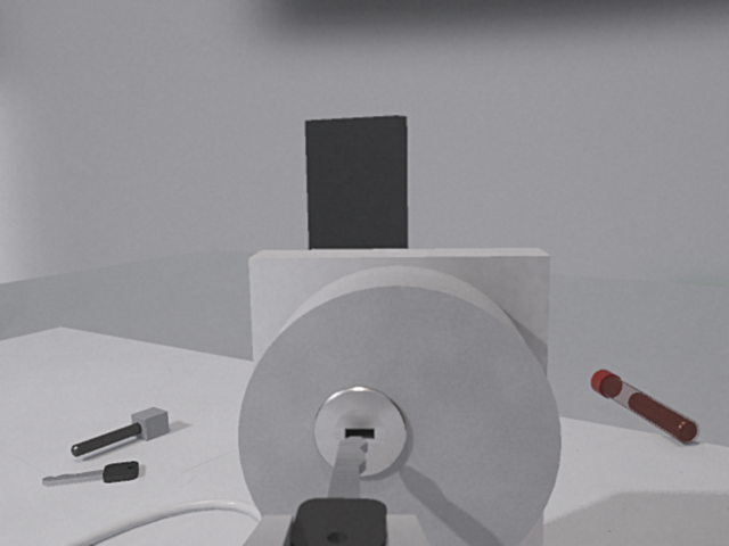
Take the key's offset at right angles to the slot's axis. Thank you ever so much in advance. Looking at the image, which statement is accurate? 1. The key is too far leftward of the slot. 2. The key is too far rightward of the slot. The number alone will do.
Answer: 1
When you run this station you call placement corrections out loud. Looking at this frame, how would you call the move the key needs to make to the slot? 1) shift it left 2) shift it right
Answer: 2
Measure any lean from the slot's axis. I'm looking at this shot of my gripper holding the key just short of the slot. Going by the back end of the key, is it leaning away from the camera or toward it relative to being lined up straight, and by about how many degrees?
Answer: Away from the camera, 2.6°
